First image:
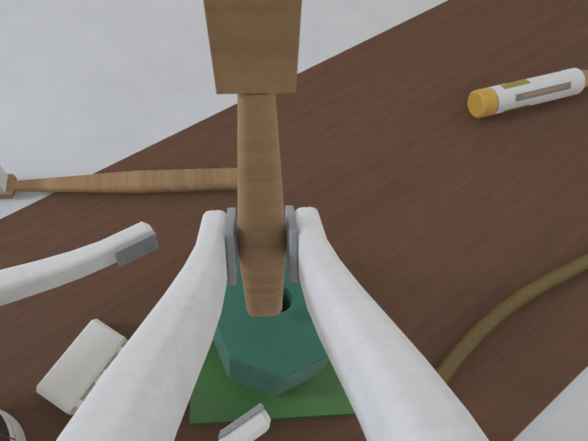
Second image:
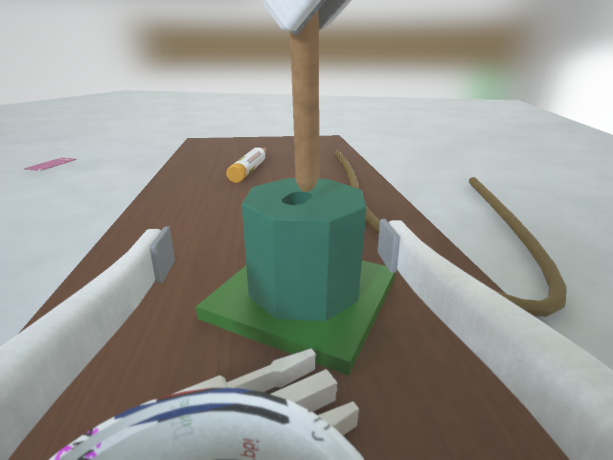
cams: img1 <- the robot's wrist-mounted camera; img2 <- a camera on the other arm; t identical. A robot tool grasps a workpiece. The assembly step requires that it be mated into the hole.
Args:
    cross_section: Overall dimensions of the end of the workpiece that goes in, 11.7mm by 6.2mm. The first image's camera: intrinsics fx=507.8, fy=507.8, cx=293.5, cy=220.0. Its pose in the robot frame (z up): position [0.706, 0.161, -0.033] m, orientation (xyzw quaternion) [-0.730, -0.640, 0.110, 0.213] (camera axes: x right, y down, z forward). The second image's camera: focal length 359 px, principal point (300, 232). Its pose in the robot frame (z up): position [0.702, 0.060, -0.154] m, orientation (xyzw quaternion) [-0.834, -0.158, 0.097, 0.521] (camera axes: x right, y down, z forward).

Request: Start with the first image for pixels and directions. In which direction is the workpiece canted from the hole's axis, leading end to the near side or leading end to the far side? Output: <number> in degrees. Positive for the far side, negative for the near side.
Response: 1.0
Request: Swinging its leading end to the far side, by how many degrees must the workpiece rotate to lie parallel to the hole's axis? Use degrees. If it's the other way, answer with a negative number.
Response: -1.0
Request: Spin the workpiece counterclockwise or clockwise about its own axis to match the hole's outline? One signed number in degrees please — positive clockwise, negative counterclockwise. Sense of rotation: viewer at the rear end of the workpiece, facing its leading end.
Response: -0.4
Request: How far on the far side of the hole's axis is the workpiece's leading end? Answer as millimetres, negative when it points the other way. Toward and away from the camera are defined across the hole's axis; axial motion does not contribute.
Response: -6
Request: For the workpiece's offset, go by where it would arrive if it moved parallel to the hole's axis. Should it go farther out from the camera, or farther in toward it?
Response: Farther out from the camera, 6 mm.
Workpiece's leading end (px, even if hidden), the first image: (264, 310)
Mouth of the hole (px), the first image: (270, 298)
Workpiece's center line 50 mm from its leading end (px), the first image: (262, 251)
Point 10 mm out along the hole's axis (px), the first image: (273, 289)
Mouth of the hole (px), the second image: (297, 197)
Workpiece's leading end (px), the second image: (308, 188)
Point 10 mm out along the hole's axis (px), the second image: (297, 172)
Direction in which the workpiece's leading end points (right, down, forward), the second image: [0.03, 0.87, 0.50]
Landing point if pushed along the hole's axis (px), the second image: (307, 202)
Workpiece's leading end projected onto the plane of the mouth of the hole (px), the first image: (263, 315)
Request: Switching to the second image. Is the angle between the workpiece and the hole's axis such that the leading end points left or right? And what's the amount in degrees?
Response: Right, 1.9°
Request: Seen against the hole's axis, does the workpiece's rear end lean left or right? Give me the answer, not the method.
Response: Left
